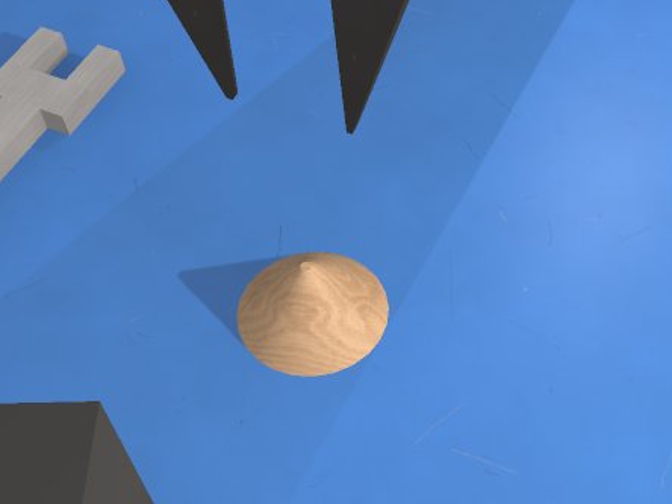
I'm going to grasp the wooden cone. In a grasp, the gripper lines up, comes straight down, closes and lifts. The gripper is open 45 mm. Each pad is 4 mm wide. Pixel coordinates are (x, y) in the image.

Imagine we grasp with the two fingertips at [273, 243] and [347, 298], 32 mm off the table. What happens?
It slips out of the fingers as they lift.
